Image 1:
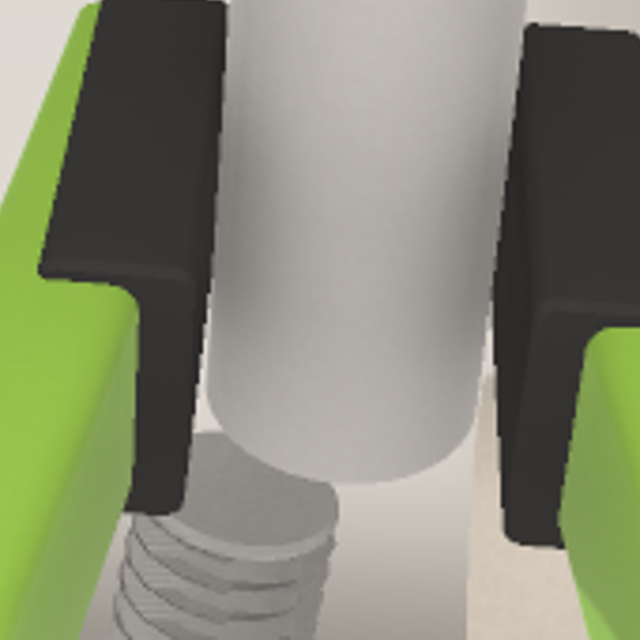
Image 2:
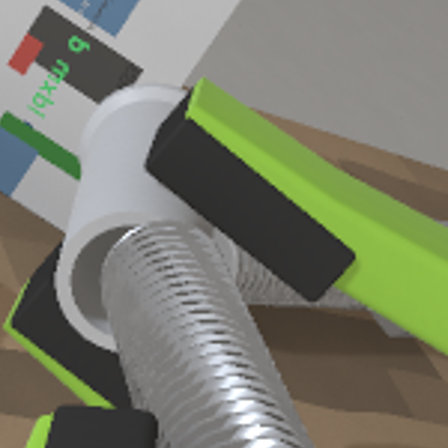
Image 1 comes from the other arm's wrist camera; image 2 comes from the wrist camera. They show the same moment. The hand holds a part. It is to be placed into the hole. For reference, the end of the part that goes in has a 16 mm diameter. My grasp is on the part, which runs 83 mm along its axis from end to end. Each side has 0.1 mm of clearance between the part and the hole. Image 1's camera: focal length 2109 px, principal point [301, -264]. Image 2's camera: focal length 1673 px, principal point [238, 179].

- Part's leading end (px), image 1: [241, 486]
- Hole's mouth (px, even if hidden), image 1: [341, 387]
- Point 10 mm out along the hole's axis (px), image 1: [331, 494]
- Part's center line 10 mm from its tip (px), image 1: [217, 599]
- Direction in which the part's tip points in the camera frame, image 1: [0.19, -0.95, -0.23]
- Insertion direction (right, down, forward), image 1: [0.07, -0.92, -0.38]
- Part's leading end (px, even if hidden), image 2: [162, 276]
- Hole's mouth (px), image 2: [133, 283]
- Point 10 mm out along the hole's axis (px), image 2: [128, 315]
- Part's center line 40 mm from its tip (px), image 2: [221, 433]
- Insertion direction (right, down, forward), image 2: [0.00, -0.34, 0.94]
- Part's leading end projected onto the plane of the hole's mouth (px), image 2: [165, 245]
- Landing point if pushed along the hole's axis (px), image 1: [249, 379]

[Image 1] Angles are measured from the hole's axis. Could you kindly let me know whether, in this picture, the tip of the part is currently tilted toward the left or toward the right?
The tip is tilted toward the right.

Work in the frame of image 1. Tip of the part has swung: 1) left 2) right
2

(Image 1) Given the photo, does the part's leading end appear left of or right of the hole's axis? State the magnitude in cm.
Left, 0.69 cm

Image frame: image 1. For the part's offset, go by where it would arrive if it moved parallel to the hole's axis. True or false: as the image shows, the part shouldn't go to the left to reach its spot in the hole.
True

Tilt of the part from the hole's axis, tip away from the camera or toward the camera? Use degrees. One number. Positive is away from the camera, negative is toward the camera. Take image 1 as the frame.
9

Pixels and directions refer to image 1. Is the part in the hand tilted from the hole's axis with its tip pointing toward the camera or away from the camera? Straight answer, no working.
Away

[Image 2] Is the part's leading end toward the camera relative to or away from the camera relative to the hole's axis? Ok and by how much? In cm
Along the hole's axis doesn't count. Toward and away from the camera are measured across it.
Toward, 0.59 cm

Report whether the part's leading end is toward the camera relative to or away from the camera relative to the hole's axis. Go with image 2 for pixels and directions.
Toward
